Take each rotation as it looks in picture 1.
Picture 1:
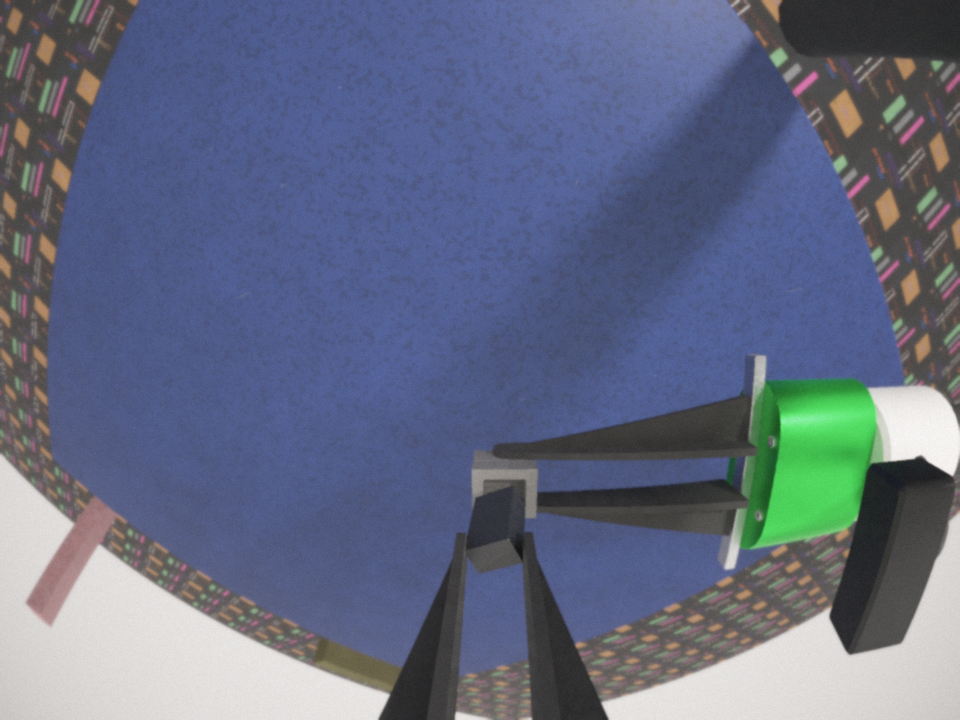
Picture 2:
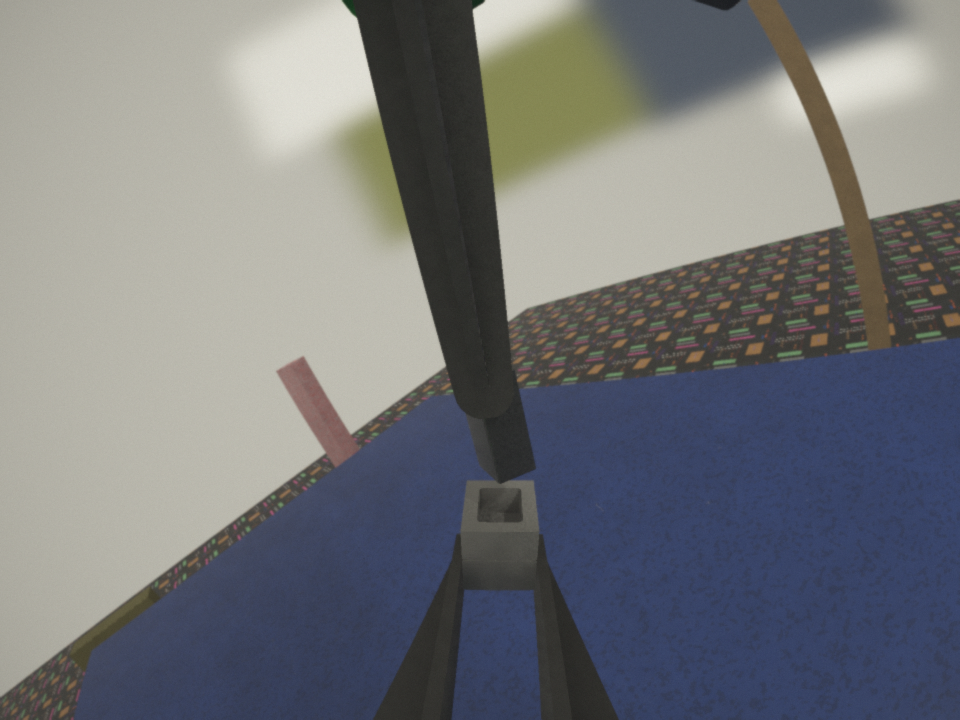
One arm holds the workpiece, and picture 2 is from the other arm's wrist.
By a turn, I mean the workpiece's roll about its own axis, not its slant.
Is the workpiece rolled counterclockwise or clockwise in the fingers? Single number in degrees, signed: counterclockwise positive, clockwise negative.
25

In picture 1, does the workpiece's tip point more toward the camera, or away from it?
Away
